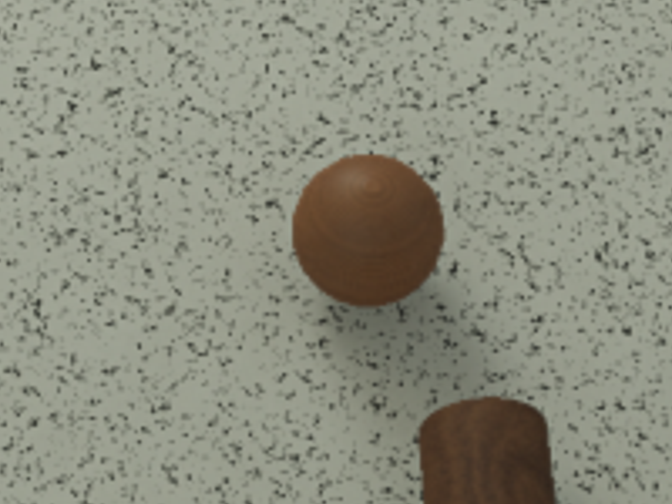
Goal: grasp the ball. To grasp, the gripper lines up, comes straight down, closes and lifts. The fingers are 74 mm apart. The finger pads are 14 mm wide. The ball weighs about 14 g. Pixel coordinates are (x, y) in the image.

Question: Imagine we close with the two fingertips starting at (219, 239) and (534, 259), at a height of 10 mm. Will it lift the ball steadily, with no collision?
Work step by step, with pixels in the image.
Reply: Way in: clear.
The fingers overlap it by 26 mm from their tips.
Width at the pads: 35 mm
Once gripped, the pads press on it head-on.
Weight: about 14 g
Center of mass: (368, 230), 0 mm horizontally from the middle of where it's gripped
The pads can hold that.
Answer: Yes
